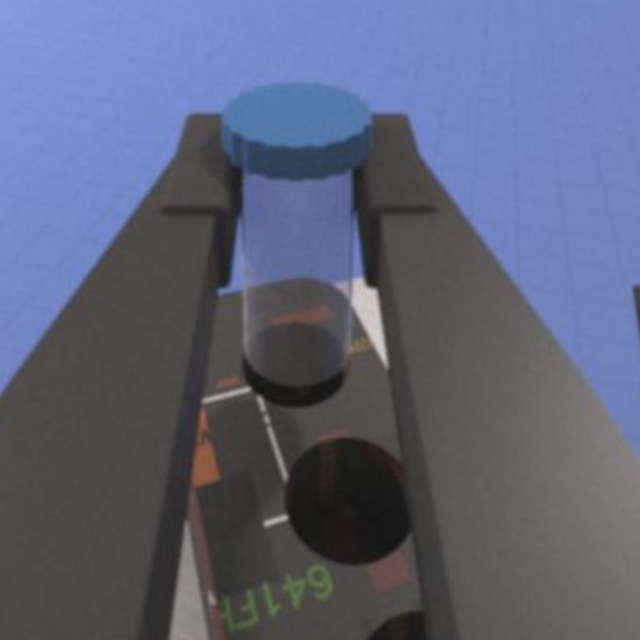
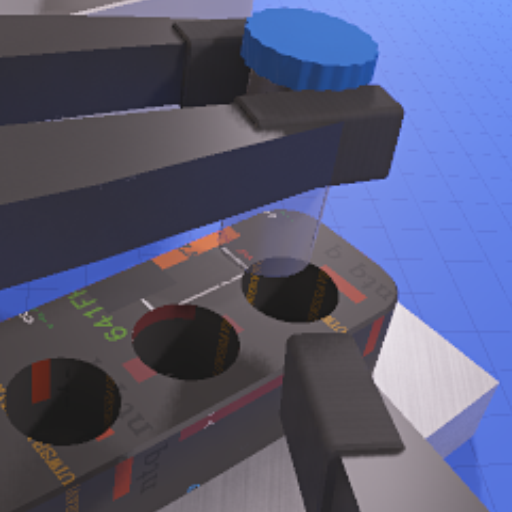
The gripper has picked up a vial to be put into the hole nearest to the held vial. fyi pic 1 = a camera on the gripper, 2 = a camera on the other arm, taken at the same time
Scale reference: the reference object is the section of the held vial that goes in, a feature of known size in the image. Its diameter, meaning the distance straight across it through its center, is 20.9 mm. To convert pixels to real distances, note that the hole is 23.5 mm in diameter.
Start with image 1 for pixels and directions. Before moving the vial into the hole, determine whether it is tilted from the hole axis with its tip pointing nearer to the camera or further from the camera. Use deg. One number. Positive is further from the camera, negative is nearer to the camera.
-2.5

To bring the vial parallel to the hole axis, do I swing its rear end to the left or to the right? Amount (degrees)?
0.0°

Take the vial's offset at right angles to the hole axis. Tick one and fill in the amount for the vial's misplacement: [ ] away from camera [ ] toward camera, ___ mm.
Toward camera, 10 mm
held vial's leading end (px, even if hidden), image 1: x=297, y=347
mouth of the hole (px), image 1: x=295, y=362
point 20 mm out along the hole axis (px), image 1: x=295, y=289
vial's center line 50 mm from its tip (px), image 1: x=297, y=119
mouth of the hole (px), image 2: x=290, y=288
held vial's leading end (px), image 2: x=263, y=249
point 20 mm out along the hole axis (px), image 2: x=305, y=220
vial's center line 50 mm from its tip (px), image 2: x=311, y=42
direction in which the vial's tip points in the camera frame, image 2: [-0.09, 0.78, 0.61]
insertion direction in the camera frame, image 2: [-0.05, 0.78, 0.63]
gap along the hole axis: 14 mm
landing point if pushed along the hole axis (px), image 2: x=254, y=296
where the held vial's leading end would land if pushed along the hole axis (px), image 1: x=297, y=398

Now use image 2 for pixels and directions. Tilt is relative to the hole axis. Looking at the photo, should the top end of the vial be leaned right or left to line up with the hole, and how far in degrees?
Left, 2.1°

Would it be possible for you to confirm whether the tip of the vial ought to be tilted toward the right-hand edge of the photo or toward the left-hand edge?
It ought to be tilted toward the right-hand edge.
